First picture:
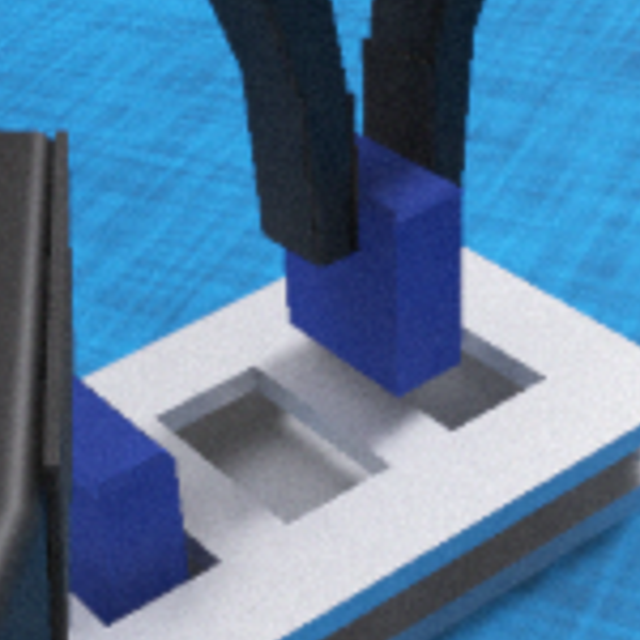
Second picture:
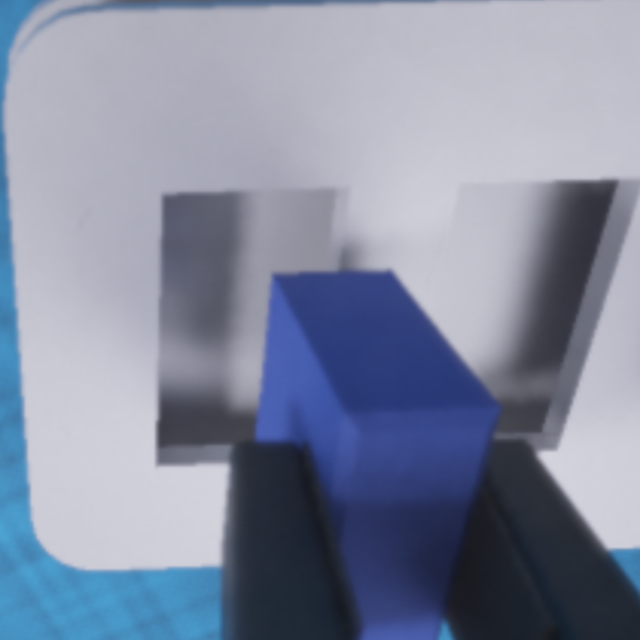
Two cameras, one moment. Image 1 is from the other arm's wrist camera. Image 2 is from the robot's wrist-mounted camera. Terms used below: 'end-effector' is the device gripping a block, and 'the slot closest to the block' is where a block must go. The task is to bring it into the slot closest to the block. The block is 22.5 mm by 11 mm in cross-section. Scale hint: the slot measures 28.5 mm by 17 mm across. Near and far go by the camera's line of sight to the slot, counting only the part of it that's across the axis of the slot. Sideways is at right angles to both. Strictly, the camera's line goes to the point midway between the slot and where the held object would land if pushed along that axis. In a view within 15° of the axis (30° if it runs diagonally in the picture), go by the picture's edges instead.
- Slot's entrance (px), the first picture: [425, 356]
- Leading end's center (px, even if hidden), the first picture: [372, 348]
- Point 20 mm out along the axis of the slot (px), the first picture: [425, 232]
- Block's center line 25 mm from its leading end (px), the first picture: [368, 189]
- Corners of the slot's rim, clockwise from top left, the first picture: [309, 336], [402, 288], [548, 378], [451, 432]
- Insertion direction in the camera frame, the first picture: [0.12, 0.79, 0.60]
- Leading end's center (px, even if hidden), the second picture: [314, 379]
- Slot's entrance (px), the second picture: [243, 339]
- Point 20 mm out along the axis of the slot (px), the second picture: [284, 441]
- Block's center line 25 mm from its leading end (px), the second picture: [386, 524]
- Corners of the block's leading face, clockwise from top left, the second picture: [279, 279], [376, 275], [344, 467], [259, 470]
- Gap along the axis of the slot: 3.1 mm
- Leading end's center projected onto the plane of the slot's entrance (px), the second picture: [307, 365]
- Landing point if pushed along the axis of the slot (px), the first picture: [373, 366]

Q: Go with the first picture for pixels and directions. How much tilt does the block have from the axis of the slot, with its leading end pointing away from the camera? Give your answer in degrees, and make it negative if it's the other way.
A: 0

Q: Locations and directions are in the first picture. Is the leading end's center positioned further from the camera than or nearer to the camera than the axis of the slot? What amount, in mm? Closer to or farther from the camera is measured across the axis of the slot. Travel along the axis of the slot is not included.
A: Nearer, 2.1 mm

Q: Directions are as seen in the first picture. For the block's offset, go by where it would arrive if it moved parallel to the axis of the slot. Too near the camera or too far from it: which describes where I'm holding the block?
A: Too near the camera.
